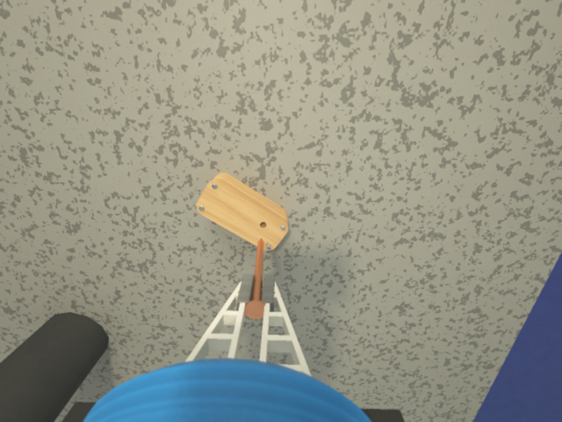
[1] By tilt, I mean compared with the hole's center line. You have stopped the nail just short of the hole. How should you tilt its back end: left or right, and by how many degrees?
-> Left, 3°
